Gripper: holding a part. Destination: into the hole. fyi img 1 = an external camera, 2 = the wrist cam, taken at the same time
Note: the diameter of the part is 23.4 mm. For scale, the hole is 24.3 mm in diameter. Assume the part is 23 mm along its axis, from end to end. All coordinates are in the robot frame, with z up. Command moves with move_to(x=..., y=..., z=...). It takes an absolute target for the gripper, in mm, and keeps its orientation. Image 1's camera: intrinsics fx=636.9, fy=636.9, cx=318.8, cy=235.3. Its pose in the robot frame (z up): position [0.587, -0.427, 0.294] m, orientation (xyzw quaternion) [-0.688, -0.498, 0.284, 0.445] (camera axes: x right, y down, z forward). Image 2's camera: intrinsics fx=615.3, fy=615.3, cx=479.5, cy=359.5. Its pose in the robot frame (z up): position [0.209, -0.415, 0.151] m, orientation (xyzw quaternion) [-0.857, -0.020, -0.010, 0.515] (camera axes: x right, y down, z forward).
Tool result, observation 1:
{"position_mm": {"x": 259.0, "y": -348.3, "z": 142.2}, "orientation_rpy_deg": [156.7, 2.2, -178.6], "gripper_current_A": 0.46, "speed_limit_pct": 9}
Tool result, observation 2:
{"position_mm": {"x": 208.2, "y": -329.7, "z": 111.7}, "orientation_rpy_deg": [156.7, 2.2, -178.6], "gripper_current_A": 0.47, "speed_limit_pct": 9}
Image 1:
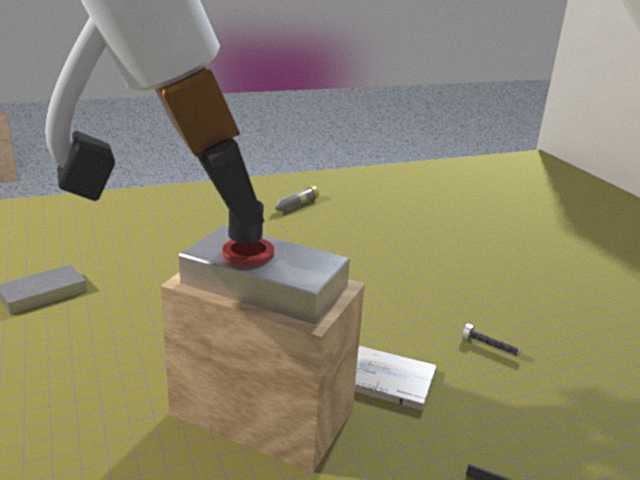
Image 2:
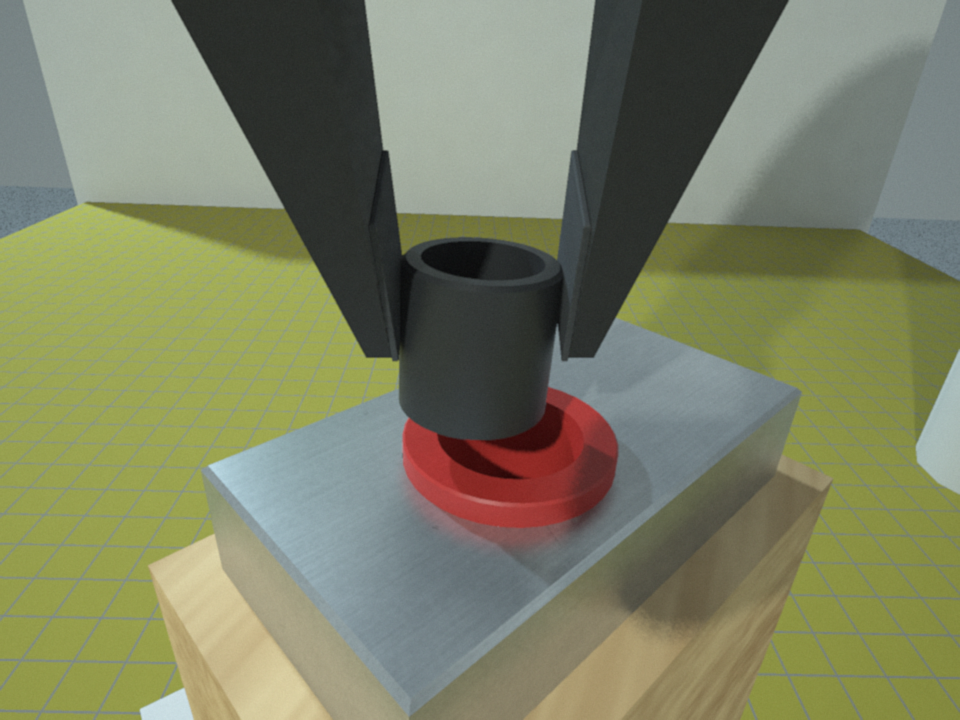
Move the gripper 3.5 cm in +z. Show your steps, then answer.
Now at {"x": 208.2, "y": -329.7, "z": 111.7}
Move by {"x": 0.0, "y": 0.0, "z": 35.0}
x: 208.2 + 0.0 = 208.2
y: -329.7 + 0.0 = -329.7
z: 111.7 + 35.0 = 146.7
Answer: move_to(x=208.2, y=-329.7, z=146.7)

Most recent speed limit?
9%

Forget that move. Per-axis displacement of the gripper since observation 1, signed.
{"x": -50.8, "y": 18.6, "z": -30.5}
